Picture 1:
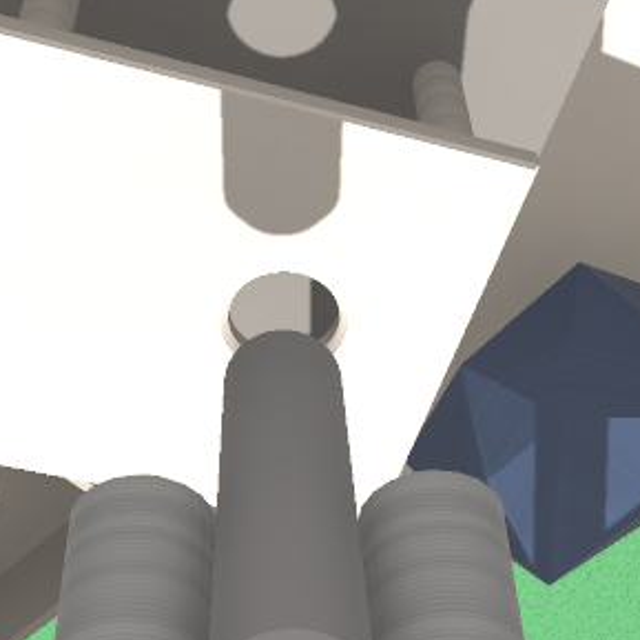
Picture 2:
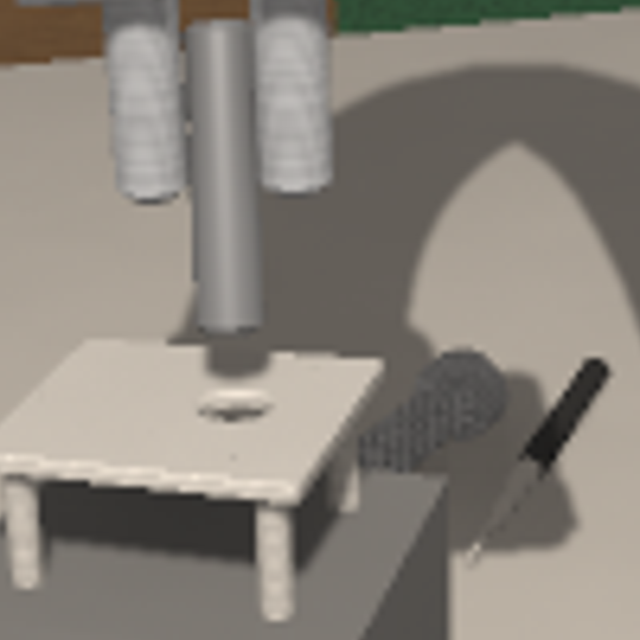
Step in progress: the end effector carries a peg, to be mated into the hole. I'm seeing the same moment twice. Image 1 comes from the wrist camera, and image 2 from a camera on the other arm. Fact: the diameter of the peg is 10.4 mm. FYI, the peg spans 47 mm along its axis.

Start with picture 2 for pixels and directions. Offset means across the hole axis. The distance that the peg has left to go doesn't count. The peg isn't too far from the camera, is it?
Yes, it is.
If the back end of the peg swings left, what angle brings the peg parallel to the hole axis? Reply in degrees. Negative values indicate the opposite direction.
+0.8
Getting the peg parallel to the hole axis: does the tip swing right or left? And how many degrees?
0.8° right
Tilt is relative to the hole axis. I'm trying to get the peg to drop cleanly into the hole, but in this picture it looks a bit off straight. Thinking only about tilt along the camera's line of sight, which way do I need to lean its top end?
Toward the camera
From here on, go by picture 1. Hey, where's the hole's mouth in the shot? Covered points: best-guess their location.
(284, 322)
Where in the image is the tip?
(282, 377)
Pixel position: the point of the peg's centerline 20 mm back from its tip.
(286, 490)
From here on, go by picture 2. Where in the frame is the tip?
(230, 333)
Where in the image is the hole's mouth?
(235, 404)
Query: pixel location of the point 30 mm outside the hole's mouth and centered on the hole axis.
(225, 215)
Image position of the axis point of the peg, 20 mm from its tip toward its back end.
(225, 200)
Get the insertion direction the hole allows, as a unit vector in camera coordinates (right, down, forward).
[0.09, 0.94, 0.32]
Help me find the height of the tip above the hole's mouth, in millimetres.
10.8
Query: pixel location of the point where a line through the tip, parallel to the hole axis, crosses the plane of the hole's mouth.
(233, 399)
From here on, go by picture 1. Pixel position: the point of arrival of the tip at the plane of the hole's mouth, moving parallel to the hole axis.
(281, 304)
